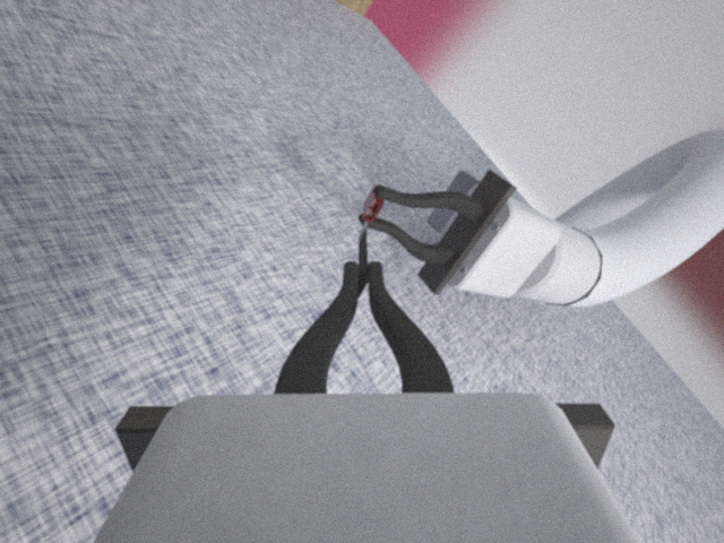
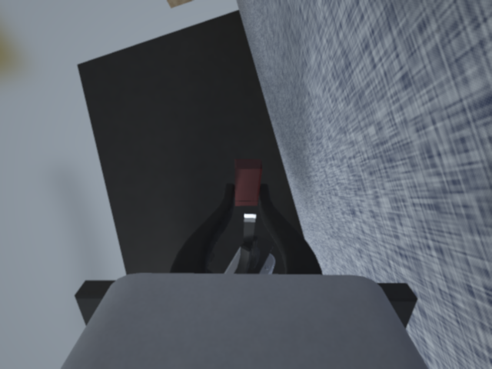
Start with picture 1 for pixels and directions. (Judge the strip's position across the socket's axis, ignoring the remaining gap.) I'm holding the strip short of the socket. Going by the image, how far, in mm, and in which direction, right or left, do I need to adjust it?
4.3 mm, right
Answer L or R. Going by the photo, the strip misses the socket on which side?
L
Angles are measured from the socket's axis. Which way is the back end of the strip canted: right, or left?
It's canted right.
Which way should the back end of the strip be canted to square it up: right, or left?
It should be canted left.
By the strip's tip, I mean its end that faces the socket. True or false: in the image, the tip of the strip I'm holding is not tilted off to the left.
False
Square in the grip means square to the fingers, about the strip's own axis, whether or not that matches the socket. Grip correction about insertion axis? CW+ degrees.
-27°
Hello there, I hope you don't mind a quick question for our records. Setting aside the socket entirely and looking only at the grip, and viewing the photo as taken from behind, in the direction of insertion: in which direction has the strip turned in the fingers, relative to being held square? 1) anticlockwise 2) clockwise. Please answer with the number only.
2
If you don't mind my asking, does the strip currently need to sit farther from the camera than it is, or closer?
closer
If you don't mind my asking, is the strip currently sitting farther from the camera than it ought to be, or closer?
farther
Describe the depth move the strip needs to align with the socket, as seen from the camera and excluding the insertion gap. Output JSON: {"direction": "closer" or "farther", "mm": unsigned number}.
{"direction": "closer", "mm": 1.7}
